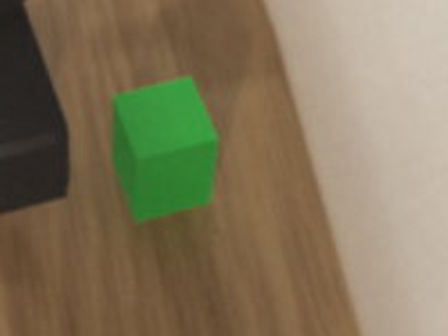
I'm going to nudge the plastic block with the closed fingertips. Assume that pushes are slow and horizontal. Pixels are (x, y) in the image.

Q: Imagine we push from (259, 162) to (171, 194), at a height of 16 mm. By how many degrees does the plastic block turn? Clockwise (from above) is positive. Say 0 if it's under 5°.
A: 43
